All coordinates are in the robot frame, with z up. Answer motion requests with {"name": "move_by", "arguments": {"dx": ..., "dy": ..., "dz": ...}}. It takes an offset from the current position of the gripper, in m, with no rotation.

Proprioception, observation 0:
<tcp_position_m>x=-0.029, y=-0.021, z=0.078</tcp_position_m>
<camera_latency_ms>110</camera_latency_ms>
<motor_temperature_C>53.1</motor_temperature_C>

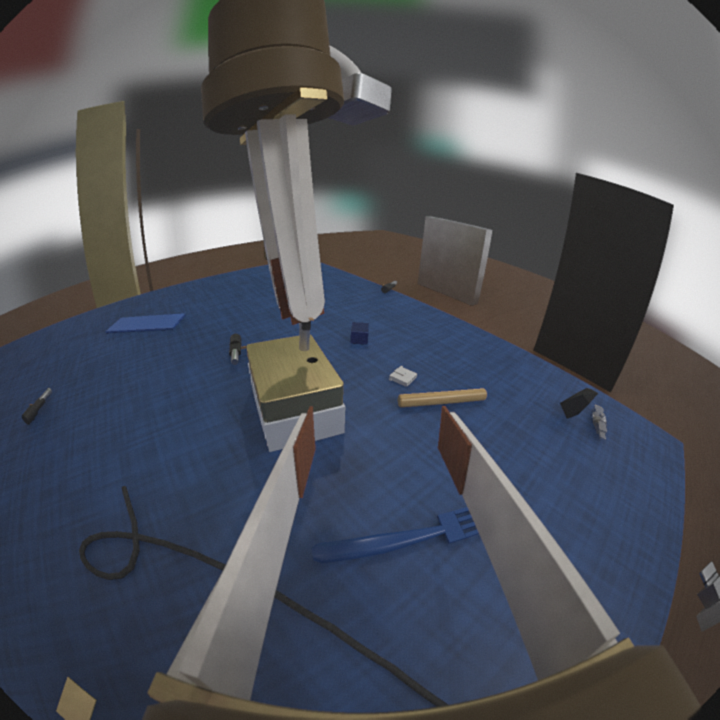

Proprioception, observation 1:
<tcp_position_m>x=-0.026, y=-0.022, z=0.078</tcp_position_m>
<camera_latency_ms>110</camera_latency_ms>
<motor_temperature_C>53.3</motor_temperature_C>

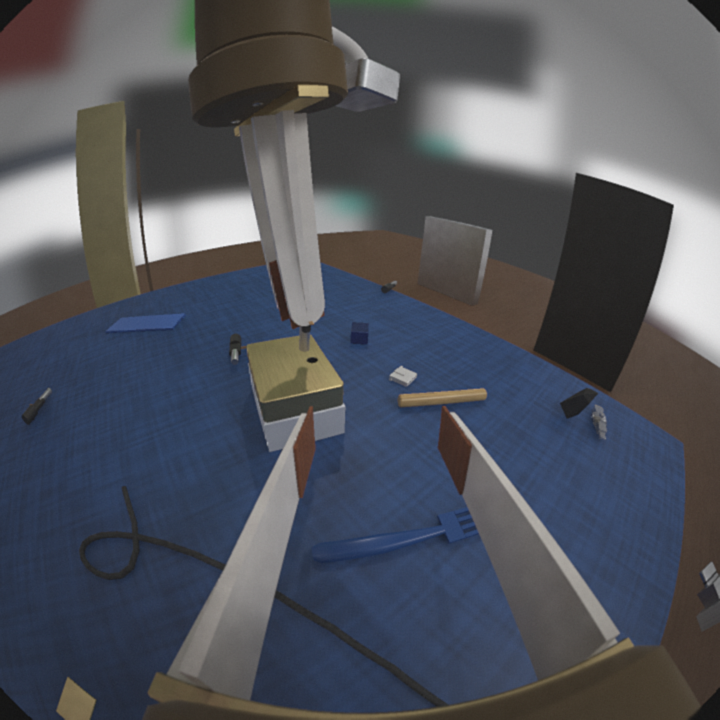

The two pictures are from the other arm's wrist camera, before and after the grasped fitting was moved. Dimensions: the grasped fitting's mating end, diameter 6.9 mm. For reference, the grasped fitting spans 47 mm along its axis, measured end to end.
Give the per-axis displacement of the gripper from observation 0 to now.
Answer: x=0.003, y=-0.001, z=0.000
